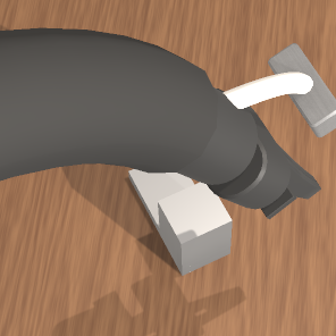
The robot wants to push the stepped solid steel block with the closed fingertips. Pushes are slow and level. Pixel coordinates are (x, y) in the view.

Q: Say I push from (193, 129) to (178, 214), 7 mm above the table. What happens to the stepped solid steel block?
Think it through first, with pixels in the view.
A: In the view, it goes mostly down.
The center of mass is at (188, 219). Projected to the push's height, it's at (188, 230).
The push's line passes left of the center of mass.
Pushing down, left of the center of mass, turns it counterclockwise.
Answer: It slides, and turns counterclockwise by about 45° (seen from above).
